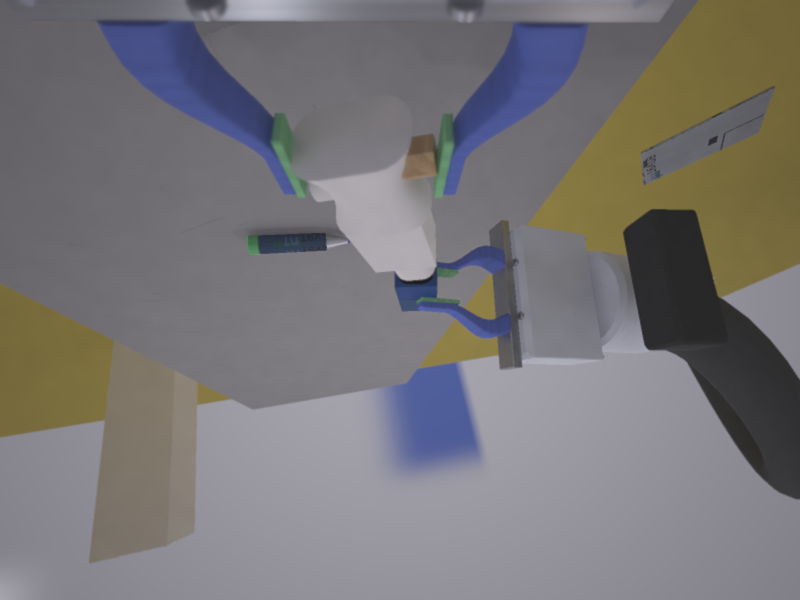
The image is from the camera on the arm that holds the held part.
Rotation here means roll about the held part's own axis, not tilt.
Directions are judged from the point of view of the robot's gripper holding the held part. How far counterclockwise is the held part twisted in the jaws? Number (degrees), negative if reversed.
0
